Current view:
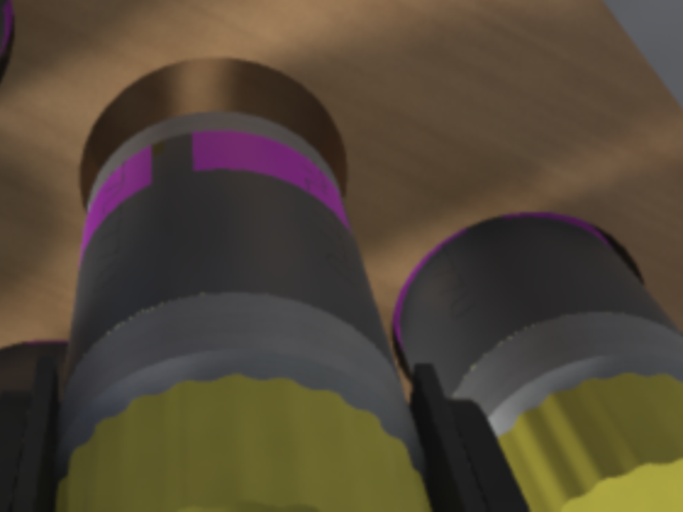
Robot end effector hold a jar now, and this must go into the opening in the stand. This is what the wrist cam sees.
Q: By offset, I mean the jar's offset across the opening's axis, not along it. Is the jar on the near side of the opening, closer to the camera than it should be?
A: No
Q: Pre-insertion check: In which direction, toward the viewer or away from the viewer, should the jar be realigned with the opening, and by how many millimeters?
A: Toward the viewer, 3.6 mm
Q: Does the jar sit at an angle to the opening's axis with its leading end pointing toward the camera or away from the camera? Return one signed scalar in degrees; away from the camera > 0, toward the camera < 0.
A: -2.8
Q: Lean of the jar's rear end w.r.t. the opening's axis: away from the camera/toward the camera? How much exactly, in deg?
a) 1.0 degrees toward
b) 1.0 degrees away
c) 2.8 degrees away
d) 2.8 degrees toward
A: c
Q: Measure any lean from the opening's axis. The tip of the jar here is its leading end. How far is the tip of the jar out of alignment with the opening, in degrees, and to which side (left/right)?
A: 1.7 degrees, right
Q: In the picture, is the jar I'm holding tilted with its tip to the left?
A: No
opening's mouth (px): (213, 180)
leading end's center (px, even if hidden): (214, 214)
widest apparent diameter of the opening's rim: 268 px
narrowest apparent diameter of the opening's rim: 235 px
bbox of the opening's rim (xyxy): [79, 57, 346, 293]
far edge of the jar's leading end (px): (226, 304)
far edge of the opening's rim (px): (228, 292)
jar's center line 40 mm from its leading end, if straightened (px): (243, 441)
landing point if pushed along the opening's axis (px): (212, 200)
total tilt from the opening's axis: 3.3 degrees
